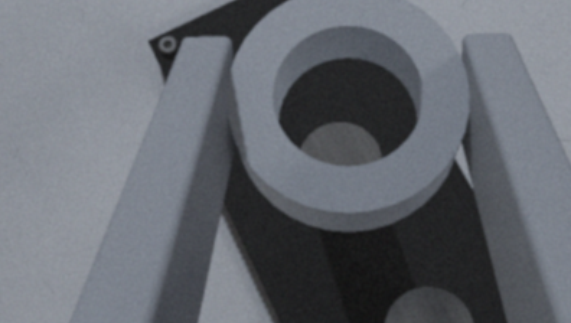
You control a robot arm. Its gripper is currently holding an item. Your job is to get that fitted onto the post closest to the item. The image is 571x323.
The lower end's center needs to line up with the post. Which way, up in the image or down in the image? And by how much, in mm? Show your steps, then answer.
Lower end at (347, 121), post at (339, 162)
Gap along the axis ≈ 68.2 mm
Pushed straight on, it lands at (358, 206)
Its miss has a component of 44.5 px down in the image
Scale that way ≈ 3.81 px/mm
Offset = 44.5 / 3.81 = 11.7 mm
Answer: 11.7 mm up
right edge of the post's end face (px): (381, 161)
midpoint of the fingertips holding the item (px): (347, 84)
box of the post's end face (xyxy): [297, 122, 381, 203]
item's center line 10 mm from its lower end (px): (347, 102)
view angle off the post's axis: 16°
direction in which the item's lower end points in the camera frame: [0.02, 0.36, 0.93]
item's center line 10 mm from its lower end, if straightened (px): (345, 103)
